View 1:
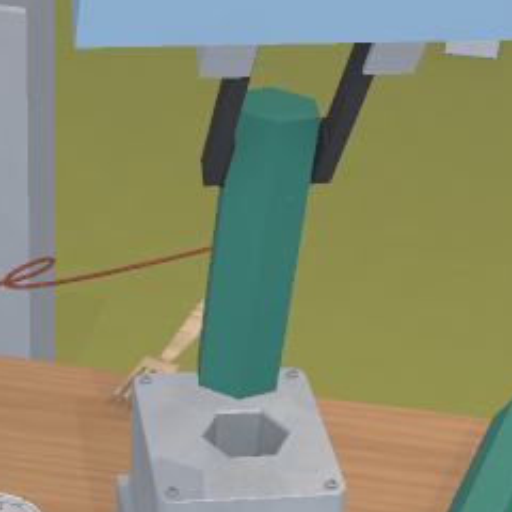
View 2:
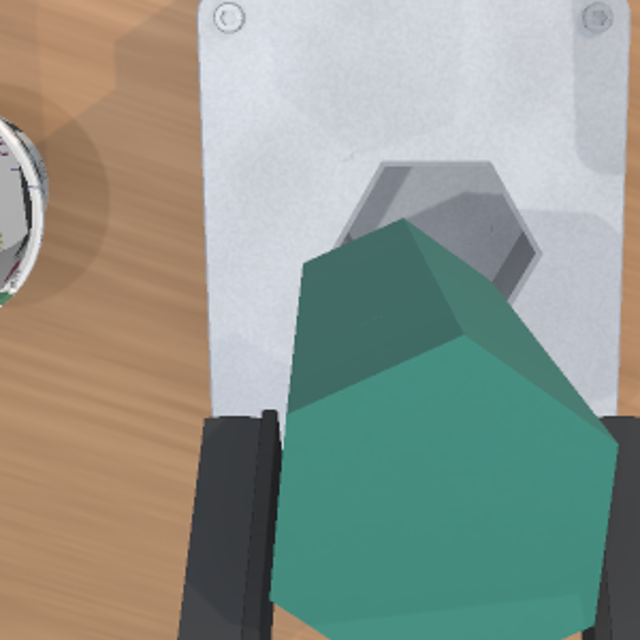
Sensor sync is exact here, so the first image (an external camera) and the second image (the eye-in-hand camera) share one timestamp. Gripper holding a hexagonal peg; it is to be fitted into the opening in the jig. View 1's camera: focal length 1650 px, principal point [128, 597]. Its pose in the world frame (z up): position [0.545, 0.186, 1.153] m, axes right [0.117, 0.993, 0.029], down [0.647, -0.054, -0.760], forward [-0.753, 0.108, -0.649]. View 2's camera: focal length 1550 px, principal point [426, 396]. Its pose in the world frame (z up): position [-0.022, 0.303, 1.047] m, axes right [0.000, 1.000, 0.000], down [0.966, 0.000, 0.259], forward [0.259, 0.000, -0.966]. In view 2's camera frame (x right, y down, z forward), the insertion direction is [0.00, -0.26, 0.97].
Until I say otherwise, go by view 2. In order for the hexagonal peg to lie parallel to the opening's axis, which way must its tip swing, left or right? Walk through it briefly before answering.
Tip at [392, 326]
50 mm back along its center line: [409, 392]
If it were straight, that would be at [383, 413]
The difference has a component of 26.2 px right
At about 8.16 px/mm, that's 26.2 / 8.16 = 3.2 mm
Its tail end leans asin(3.2 / 50) = 4° that way, so its tip points left
Final answer: right
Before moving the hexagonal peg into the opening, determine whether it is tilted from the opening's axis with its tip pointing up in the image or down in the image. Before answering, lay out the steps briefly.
Tip at [392, 326]
50 mm back along its center line: [409, 392]
If it were straight, that would be at [383, 413]
The difference has a component of 20.5 px up in the image
At about 7.88 px/mm, that's 20.5 / 7.88 = 2.6 mm
Its tail end leans asin(2.6 / 50) = 3° that way, so its tip points down in the image
Final answer: down
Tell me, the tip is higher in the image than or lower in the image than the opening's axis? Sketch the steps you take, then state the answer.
Tip at [392, 326], opening at [436, 254]
Gap along the axis ≈ 29.8 mm
Pushed straight in, it lands at [395, 289]
Its miss has a component of 34.8 px down in the image
Scale that way ≈ 5.74 px/mm
Offset = 34.8 / 5.74 = 6.1 mm
Final answer: lower
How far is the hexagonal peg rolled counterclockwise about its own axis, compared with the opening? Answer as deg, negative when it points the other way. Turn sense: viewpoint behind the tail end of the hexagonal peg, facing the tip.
24
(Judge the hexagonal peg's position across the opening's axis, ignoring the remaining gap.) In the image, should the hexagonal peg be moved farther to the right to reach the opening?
Yes
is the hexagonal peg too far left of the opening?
yes
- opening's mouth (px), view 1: [245, 432]
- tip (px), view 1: [236, 377]
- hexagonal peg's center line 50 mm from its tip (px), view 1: [253, 254]
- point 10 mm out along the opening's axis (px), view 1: [247, 411]
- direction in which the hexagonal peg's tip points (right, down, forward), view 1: [-0.09, 0.80, 0.60]
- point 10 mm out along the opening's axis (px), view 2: [436, 264]
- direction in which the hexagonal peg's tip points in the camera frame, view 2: [-0.06, -0.21, 0.98]
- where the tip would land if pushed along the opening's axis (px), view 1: [230, 442]
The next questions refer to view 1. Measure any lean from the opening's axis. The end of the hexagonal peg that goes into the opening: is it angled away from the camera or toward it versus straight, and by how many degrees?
Toward the camera, 4°
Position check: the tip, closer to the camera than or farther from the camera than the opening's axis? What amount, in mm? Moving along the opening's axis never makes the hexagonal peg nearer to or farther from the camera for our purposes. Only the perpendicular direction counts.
closer, 7.4 mm
